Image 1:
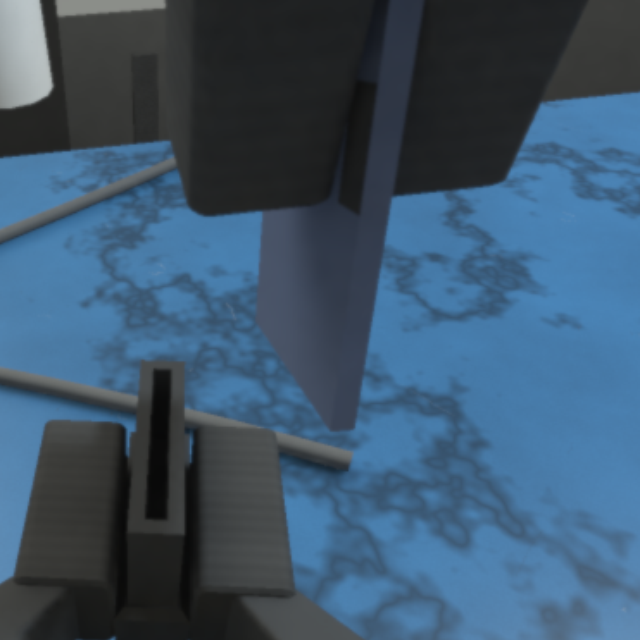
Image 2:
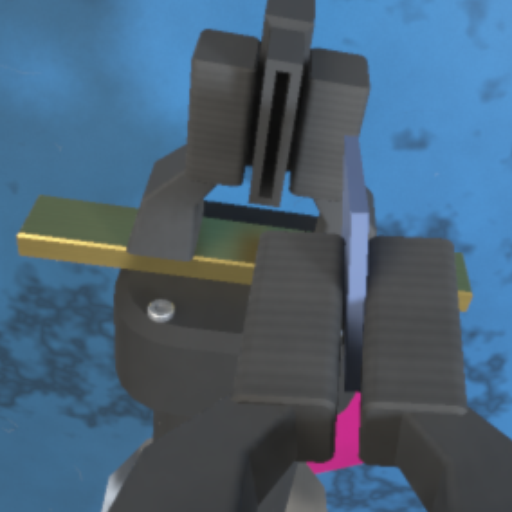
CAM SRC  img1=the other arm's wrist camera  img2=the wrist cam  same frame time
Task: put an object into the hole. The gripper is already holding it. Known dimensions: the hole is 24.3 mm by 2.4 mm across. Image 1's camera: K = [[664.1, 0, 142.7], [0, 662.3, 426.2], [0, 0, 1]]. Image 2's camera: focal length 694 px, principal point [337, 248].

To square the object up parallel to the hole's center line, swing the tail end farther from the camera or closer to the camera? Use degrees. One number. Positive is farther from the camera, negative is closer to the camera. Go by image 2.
13.5
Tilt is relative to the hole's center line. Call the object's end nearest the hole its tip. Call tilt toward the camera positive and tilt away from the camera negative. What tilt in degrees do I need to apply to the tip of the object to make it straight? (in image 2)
+13.5°
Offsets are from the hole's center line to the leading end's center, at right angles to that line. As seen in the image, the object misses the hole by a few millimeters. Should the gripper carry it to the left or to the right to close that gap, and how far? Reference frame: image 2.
To the left, 12.6 mm
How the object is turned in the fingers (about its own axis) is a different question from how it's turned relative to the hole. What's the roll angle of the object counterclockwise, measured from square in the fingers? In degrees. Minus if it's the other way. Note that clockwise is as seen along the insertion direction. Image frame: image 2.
0.6
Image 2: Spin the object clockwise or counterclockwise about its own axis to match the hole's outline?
clockwise
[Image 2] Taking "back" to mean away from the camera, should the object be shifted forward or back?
forward
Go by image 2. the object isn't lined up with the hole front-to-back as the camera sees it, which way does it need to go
forward, toward the camera
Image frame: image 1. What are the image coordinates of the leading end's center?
[297, 368]
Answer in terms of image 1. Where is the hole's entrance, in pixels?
[159, 435]
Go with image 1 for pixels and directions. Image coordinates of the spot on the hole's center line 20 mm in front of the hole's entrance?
[166, 287]
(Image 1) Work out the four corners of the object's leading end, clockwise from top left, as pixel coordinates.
[255, 323], [273, 321], [354, 431], [329, 433]
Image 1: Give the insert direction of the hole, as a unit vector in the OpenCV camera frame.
[-0.01, 0.71, 0.70]
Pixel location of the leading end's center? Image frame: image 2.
[349, 209]
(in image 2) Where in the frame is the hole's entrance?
[273, 138]
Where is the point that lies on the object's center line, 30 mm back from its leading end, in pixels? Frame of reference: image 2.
[355, 300]
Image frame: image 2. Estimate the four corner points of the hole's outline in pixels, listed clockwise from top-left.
[276, 70], [291, 73], [271, 198], [258, 197]
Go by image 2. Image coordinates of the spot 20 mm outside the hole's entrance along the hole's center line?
[266, 206]
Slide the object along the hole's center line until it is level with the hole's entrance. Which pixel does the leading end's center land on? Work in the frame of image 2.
[346, 165]
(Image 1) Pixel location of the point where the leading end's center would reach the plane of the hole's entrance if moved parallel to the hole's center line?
[276, 460]
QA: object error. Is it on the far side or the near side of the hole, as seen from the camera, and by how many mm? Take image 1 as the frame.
Near side, 1.4 mm
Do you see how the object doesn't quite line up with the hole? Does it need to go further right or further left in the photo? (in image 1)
It needs to go further left.
